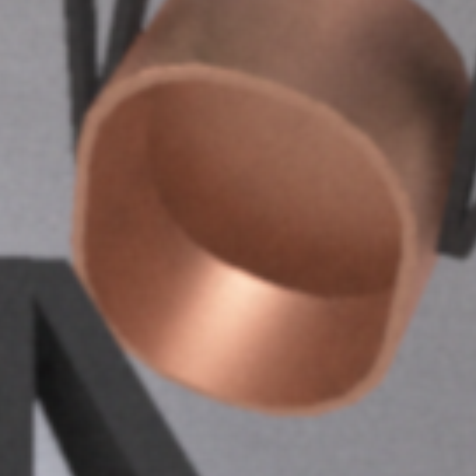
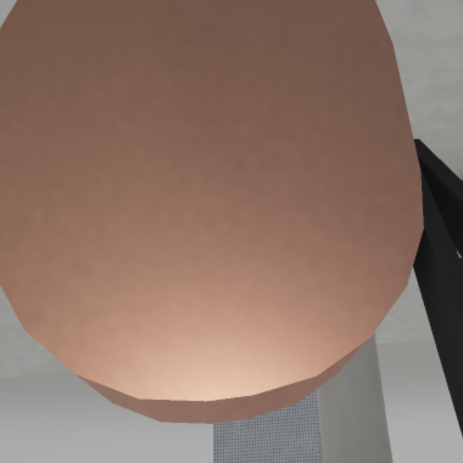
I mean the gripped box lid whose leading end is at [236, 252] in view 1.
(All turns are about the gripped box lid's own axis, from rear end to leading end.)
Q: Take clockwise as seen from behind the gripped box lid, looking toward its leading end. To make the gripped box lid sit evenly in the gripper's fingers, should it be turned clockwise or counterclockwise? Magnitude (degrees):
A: clockwise, 5°
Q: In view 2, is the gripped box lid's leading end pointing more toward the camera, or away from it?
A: away
